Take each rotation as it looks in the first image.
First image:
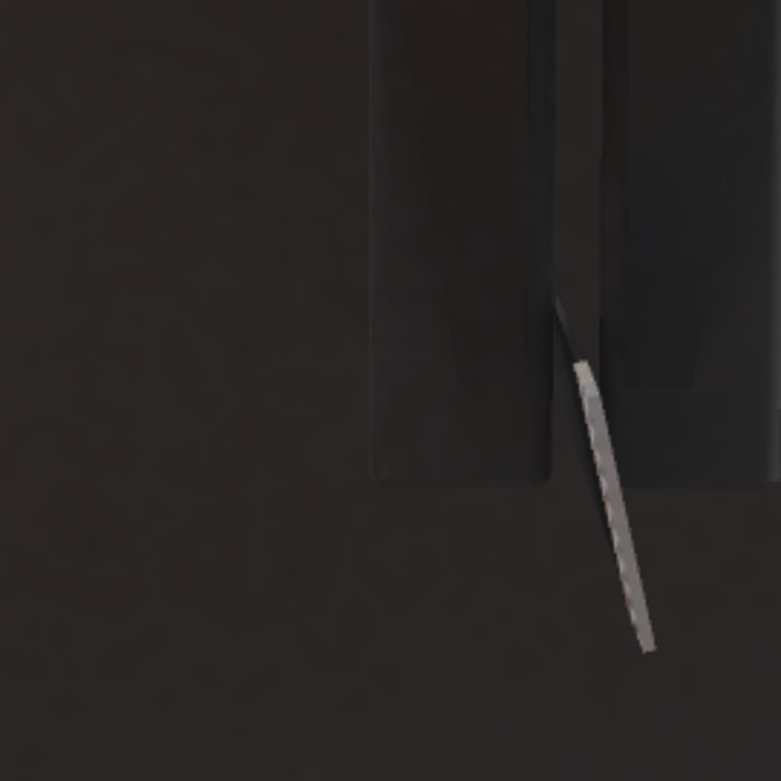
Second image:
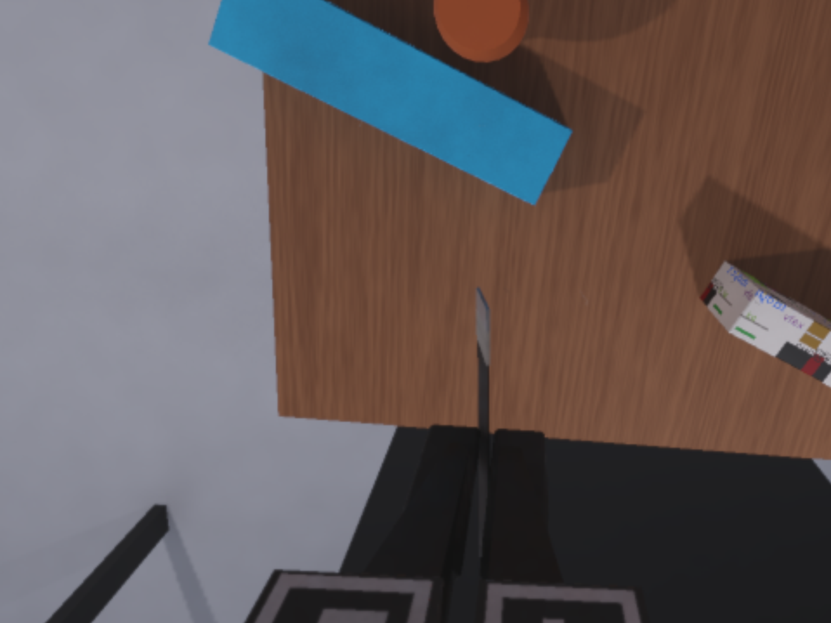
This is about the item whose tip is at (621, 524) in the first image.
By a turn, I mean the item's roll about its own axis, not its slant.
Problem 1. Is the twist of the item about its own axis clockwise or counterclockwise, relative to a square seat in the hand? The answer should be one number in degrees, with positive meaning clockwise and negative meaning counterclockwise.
-13
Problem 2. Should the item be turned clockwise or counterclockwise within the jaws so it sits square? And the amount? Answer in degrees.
Clockwise, 13 degrees
